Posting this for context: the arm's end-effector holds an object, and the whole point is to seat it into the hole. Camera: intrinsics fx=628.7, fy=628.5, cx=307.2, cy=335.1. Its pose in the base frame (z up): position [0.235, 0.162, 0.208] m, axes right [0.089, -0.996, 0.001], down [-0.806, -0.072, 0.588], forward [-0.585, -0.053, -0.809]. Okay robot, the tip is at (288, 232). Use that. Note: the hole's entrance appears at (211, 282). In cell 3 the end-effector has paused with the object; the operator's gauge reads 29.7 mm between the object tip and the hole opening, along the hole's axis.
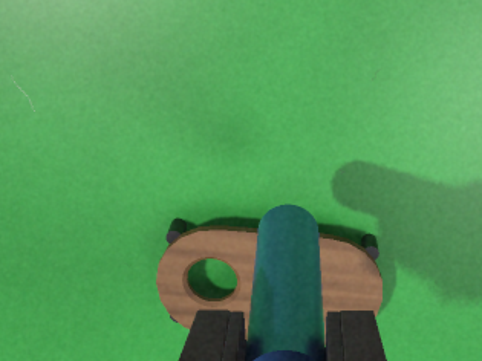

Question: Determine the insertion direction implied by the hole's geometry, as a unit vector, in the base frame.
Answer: [0.00, 0.00, -1.00]
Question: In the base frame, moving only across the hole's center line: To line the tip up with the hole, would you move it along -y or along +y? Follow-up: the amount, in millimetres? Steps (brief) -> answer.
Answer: Move right ≈ -18.2 mm, along [-0.11, -0.99, 0.00]
Move to the far side ≈ 36.4 mm, along [-0.99, 0.11, 0.00]
y: -18.2 × -0.99 + 36.4 × 0.11 = 22.0 mm
Answer: 22.0 mm +y
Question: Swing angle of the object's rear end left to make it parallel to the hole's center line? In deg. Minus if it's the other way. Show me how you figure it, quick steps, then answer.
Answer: Tip at (288, 232)
30 mm back along its center line: (286, 302)
If it were straight, that would be at (284, 299)
The difference has a component of 2.6 px right
At about 4.92 px/mm, that's 2.6 / 4.92 = 0.5 mm
Its rear end leans asin(0.5 / 30) = 1° that way, so its tip points left
Answer: 1
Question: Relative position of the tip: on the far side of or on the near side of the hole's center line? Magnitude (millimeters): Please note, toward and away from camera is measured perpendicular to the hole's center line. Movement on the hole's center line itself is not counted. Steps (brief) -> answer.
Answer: Tip at (288, 232), hole at (211, 282)
Gap along the axis ≈ 29.7 mm
Pushed straight in, it lands at (290, 183)
Its miss has a component of 110.9 px to the near side
Scale that way ≈ 3.05 px/mm
Offset = 110.9 / 3.05 = 36.4 mm
Answer: 36.4 mm to the near side
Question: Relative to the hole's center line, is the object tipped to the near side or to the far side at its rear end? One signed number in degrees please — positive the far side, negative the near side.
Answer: 1
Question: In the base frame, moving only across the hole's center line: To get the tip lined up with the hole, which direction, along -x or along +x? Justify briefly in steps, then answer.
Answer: Move right ≈ -18.2 mm, along [-0.11, -0.99, 0.00]
Move to the far side ≈ 36.4 mm, along [-0.99, 0.11, 0.00]
x: -18.2 × -0.11 + 36.4 × -0.99 = -34.0 mm
Answer: -x
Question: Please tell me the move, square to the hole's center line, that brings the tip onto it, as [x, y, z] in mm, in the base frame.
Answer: [-34.3, 22.0, 0.0]
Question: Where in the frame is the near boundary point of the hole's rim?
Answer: (214, 261)
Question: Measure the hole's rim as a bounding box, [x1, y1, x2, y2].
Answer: [186, 260, 236, 303]
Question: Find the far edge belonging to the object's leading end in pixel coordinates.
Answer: (283, 258)
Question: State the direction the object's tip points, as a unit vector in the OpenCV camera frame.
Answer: [-0.01, -0.60, 0.80]
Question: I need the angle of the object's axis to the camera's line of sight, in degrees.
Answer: 28
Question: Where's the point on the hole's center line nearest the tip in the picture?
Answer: (198, 339)
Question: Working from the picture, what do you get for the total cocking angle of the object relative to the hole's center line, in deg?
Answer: 1
